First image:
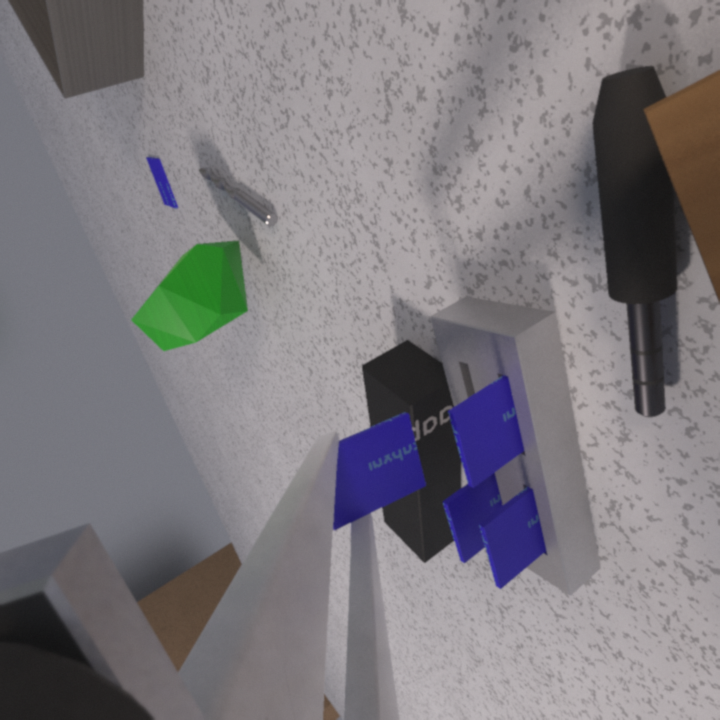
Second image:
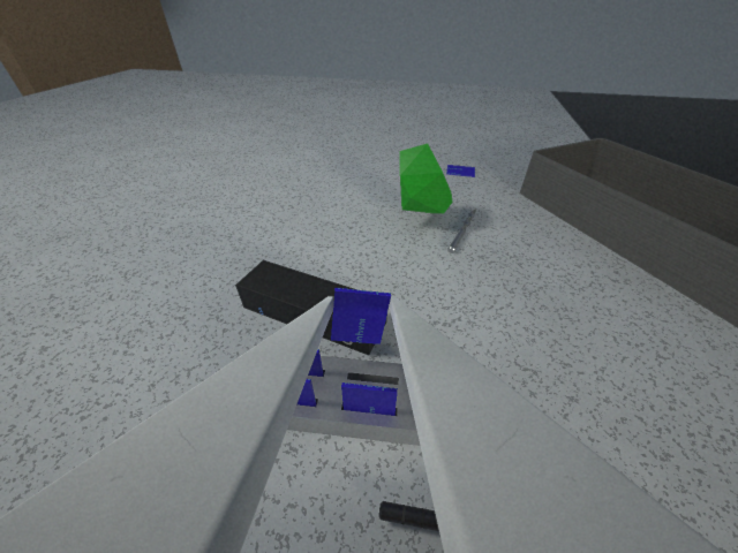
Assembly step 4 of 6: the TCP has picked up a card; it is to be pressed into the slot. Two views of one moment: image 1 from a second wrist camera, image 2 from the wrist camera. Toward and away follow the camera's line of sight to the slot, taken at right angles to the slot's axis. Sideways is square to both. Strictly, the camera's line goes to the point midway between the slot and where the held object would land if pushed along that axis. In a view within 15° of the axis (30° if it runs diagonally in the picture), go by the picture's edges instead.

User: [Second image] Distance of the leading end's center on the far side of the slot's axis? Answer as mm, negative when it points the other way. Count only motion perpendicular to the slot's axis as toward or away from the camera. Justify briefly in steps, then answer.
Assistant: The second image: leading end at [355, 340], slot at [372, 378]
The first image: leading end at [415, 449], slot at [472, 400]
Let g be the gap along the axis, d the offset away from the second image's camera, and s the offset to the right in the second image
s ≈ -8.2 mm
In the second image it looks 17.4 mm out along the axis: 0.52 g + 0.86 d + 0.04 s = 17.4
In the first image it looks 22.2 mm out along the axis: 0.86 g + 0.45 d - 0.24 s = 22.2
Solving: g = 18.6 mm, d = 9.3 mm
=> 9.3
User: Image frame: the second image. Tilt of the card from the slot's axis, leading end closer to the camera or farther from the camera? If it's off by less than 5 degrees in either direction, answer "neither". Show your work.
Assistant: Leading end at [355, 340]
30 mm back along its center line: [362, 295]
If it were straight, that would be at [353, 297]
The difference has a component of 2.4 px farther from the camera
At about 1.66 px/mm, that's 2.4 / 1.66 = 1.4 mm
Its back end leans asin(1.4 / 30) = 3° that way, so its leading end points closer to the camera
=> neither
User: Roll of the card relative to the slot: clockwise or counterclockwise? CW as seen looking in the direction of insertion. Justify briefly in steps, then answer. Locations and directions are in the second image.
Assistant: Across its leading end, its midline runs from [331, 338] to [380, 342]
Matched to the slot, that would run from [331, 336] to [380, 344]
So it's rolled about 7° counterclockwise
=> Counterclockwise
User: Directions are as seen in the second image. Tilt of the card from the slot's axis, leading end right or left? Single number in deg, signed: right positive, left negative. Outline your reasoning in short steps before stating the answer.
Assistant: Leading end at [355, 340]
30 mm back along its center line: [362, 295]
If it were straight, that would be at [353, 297]
The difference has a component of 8.9 px right
At about 2.34 px/mm, that's 8.9 / 2.34 = 3.8 mm
Its back end leans asin(3.8 / 30) = 7° that way, so its leading end points left
=> -7
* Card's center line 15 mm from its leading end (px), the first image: [373, 468]
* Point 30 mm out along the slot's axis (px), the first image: [394, 451]
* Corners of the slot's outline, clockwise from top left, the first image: [458, 361], [467, 363], [486, 438], [477, 434]
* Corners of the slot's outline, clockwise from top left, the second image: [348, 372], [399, 377], [398, 385], [346, 379]
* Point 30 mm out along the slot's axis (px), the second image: [373, 341]
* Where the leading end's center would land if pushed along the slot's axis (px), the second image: [356, 362]
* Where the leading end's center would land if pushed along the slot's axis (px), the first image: [461, 419]
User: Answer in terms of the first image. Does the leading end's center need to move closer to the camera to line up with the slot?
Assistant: Yes
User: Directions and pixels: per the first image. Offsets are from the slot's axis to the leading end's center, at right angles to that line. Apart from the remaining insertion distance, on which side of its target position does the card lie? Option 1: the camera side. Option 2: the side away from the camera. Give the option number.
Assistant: 2
